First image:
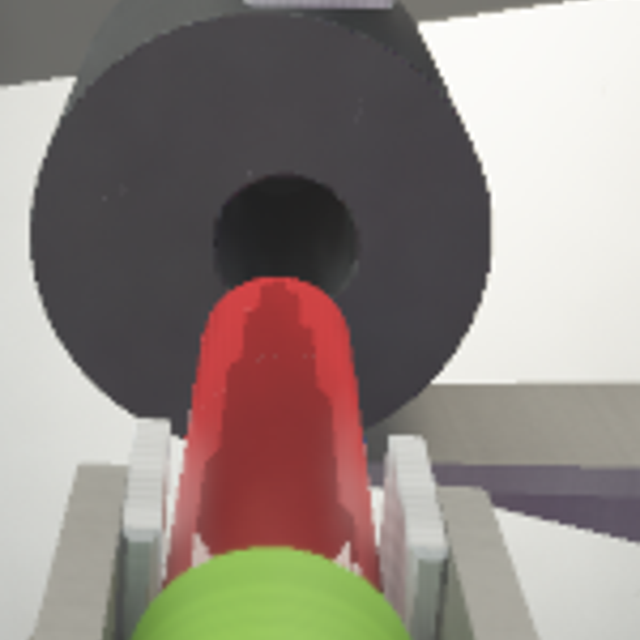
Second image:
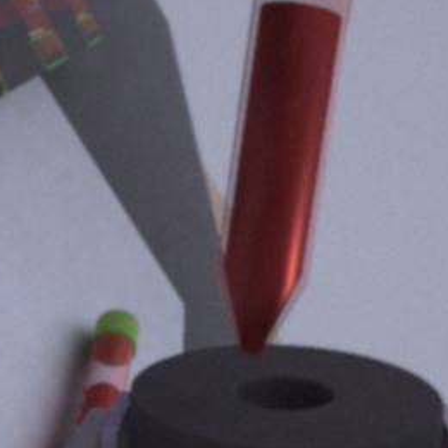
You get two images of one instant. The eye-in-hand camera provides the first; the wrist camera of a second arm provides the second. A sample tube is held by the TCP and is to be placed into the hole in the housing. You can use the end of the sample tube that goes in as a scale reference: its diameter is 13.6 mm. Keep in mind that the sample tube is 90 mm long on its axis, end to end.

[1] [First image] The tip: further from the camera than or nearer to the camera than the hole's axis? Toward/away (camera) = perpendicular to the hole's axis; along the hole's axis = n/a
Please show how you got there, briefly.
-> The first image: tip at x=276, y=312, hole at x=285, y=246
The second image: tip at x=249, y=356, hole at x=283, y=391
Let g be the gap along the axis, d the offset away from the first image's camera, and s the offset to the right in the first image
s ≈ -1.2 mm
In the first image it looks 6.5 mm out along the axis: 0.33 g + 0.94 d + 0.01 s = 6.5
In the second image it looks 4.8 mm out along the axis: 0.94 g - 0.05 d - 0.33 s = 4.8
Solving: g = 5.0 mm, d = 5.2 mm
Final answer: Further
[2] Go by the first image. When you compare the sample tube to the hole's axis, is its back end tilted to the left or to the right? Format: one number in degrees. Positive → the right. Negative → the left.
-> -1
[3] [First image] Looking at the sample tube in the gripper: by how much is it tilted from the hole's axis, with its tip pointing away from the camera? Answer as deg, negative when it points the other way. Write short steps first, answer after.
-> Tip at x=276, y=312
50 mm back along its center line: x=273, y=508
If it were straight, that would be at x=288, y=577
The difference has a component of 67.3 px nearer to the camera
At about 13.01 px/mm, that's 67.3 / 13.01 = 5.2 mm
Its back end leans asin(5.2 / 50) = 6° that way, so its tip points further from the camera
Final answer: 6
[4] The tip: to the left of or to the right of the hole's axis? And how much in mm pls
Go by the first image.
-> Left, 1.2 mm
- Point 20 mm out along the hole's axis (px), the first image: x=290, y=320
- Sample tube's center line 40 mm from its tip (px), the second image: x=290, y=81
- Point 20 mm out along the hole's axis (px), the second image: x=290, y=257
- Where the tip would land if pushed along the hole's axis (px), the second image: x=248, y=388
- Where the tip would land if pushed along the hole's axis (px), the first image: x=276, y=294
